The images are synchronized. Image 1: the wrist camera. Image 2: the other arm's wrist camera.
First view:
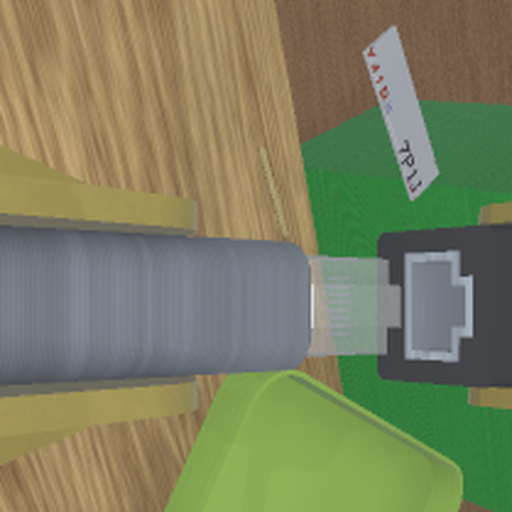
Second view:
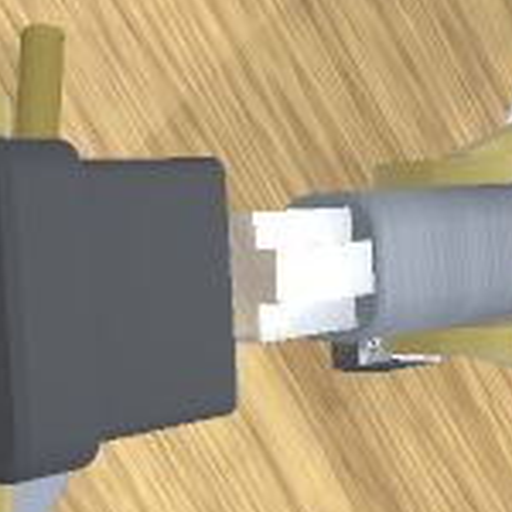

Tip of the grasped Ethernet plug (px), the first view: (369, 306)
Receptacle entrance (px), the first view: (431, 306)
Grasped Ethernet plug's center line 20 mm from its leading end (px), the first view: (244, 306)
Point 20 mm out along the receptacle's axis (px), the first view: (320, 306)
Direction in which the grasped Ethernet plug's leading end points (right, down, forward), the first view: [0.79, -0.01, 0.61]
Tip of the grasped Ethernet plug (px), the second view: (227, 278)
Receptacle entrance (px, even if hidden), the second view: (140, 288)
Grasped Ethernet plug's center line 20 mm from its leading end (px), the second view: (356, 264)
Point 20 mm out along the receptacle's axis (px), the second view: (286, 272)
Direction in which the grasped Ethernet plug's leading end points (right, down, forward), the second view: [-0.72, 0.09, -0.68]
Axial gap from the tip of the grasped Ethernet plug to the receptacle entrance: 11.5 mm
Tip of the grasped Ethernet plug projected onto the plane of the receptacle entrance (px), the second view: (139, 288)
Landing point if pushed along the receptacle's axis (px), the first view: (430, 306)
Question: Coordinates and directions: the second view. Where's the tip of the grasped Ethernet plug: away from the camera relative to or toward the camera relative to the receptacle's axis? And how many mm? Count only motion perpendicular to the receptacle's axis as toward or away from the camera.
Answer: 0.1 mm away
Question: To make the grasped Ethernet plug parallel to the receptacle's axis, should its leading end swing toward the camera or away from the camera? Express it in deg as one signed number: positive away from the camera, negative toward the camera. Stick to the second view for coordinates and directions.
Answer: 0.0
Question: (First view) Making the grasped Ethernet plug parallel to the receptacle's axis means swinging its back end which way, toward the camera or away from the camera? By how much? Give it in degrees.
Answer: 0.0°
